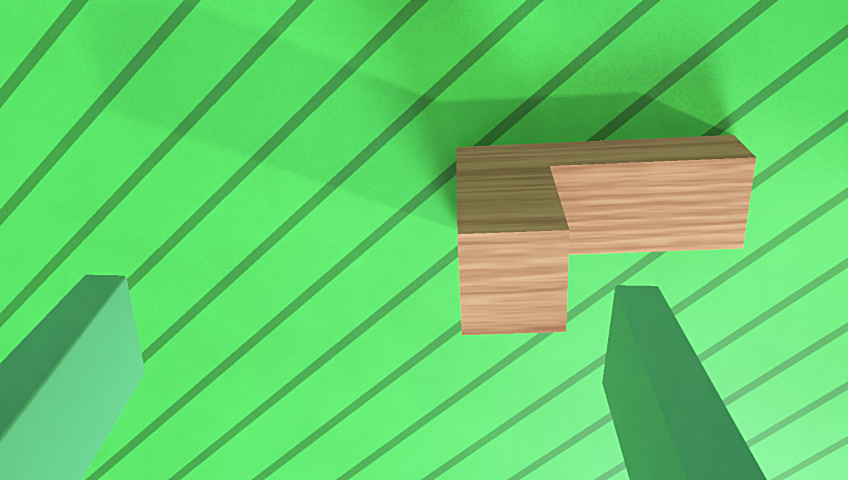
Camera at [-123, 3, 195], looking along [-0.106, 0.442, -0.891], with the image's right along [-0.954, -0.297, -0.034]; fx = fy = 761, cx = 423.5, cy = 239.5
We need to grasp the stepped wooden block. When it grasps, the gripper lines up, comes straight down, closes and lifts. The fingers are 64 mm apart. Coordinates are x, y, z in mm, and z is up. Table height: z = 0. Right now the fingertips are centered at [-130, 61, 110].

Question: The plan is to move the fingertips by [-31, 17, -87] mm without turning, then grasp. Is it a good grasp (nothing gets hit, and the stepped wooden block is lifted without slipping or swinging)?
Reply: Yes

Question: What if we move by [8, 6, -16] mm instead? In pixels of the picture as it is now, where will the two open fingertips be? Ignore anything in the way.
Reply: [120, 284] and [528, 292]

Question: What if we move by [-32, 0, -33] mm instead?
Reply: [381, 271] and [741, 278]
